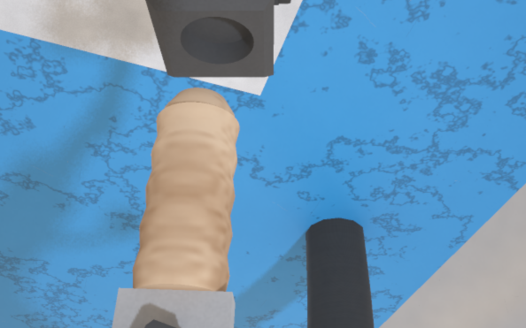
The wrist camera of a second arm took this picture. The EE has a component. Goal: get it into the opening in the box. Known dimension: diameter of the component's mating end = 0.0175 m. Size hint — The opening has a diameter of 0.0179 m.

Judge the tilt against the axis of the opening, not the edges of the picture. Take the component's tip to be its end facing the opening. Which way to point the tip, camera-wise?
Toward the camera.

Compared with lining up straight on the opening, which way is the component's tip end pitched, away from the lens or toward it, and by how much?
Away from the lens, 2°

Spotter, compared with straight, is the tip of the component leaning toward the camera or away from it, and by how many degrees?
Away from the camera, 2°

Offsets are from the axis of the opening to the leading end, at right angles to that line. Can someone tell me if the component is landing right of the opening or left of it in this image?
It's landing left of it.

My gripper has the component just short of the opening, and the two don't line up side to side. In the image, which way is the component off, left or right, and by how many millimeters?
Left, 3 mm

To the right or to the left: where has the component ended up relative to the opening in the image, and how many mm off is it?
To the left, 3 mm

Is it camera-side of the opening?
No.

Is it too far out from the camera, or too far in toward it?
Too far out from the camera, 10 mm.

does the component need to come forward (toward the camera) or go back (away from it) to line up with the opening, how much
forward, 10 mm

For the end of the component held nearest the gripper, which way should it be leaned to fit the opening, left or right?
right

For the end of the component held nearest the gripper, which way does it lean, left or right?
left
